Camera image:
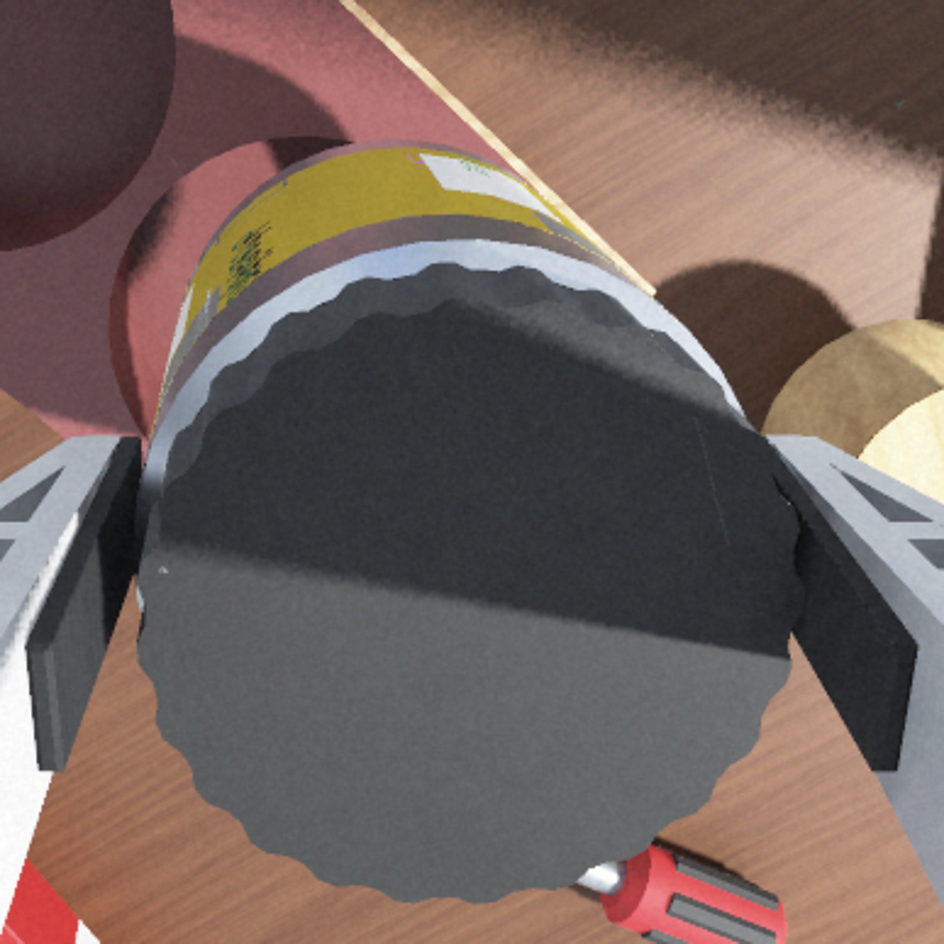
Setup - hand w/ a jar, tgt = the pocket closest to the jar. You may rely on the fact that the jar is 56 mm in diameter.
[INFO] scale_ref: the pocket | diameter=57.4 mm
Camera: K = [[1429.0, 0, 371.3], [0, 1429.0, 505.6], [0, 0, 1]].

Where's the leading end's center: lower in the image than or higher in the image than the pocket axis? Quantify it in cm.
higher, 0.35 cm
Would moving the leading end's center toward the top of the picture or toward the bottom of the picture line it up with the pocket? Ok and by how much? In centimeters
down, 0.35 cm
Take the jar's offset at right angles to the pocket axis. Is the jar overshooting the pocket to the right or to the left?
right
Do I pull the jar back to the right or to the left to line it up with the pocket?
left
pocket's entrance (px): (305,335)
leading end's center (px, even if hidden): (391,355)
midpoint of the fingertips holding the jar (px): (442,486)
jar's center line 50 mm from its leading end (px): (433,491)
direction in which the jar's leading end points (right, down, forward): [-0.07, -0.37, 0.93]
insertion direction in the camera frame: [-0.07, -0.37, 0.93]
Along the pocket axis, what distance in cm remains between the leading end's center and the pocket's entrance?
Hard to tell from nearly end-on: probably 1.10 to 3.40 cm. A side view would settle it.
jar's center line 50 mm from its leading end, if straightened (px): (433,491)
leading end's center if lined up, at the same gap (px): (310,382)
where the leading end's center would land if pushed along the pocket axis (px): (378,311)
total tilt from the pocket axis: 0°
